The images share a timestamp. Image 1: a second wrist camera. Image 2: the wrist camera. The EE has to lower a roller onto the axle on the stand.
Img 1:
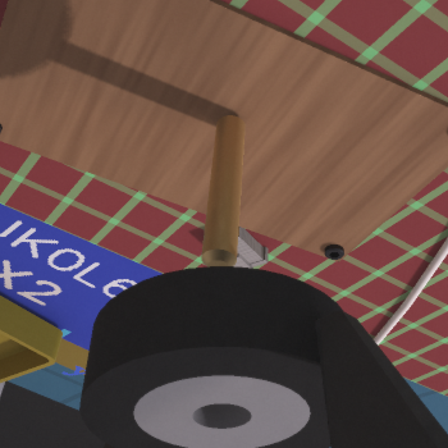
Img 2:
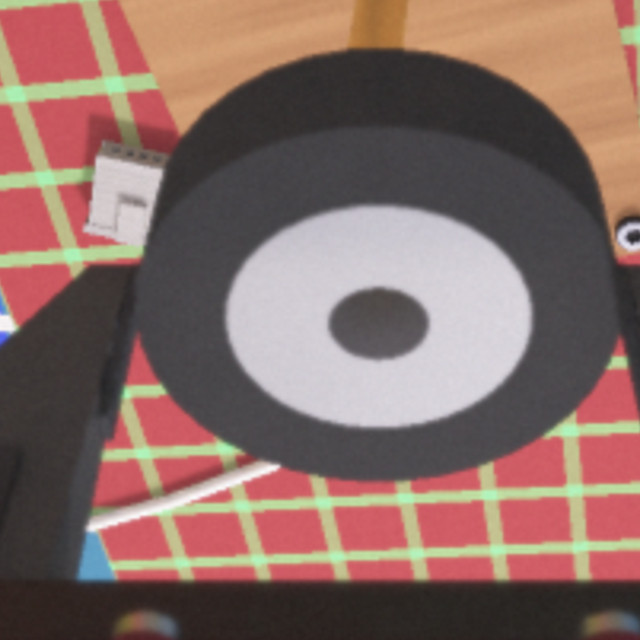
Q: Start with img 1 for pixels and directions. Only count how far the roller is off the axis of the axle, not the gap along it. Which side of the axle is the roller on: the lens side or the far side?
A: the lens side
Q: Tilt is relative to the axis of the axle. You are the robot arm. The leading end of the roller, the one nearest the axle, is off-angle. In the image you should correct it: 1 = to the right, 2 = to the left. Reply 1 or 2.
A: 1
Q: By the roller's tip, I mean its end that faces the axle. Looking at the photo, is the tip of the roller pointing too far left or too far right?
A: It's pointing too far left.
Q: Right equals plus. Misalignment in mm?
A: 2.0 mm
